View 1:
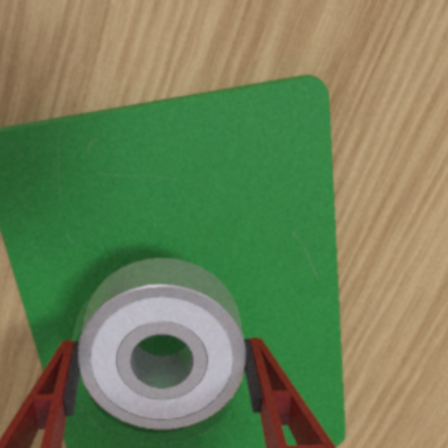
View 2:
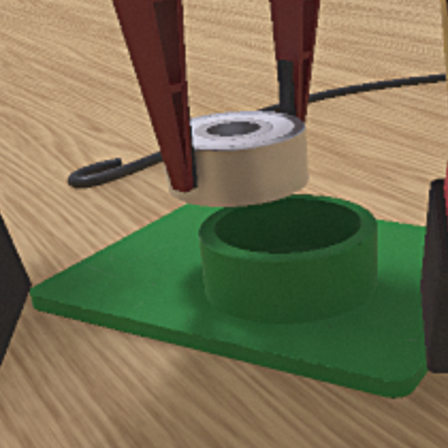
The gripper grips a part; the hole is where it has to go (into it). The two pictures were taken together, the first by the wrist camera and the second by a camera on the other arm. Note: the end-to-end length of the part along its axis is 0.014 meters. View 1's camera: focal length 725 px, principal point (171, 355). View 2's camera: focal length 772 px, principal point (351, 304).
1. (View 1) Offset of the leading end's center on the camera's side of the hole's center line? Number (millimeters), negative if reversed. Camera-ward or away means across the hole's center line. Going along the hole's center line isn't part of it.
16.8

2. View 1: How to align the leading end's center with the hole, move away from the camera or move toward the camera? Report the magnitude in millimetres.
16.8 mm away

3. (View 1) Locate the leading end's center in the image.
(162, 330)

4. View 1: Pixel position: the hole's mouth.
(156, 375)

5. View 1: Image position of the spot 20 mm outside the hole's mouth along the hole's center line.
(155, 423)

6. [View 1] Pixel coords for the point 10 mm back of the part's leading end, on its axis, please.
(162, 352)

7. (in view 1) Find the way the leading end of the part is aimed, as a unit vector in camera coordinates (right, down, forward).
[0.00, -0.51, 0.86]

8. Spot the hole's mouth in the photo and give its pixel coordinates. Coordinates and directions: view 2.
(288, 223)

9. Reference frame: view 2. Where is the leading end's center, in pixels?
(239, 181)

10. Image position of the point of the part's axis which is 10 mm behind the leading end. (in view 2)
(235, 143)

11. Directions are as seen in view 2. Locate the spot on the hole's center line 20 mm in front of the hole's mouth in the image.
(283, 144)

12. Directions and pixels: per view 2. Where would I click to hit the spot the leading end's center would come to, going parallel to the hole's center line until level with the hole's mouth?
(241, 209)

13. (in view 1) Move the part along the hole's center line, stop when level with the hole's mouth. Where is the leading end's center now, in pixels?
(162, 315)

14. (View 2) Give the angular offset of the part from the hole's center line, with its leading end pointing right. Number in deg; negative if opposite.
1
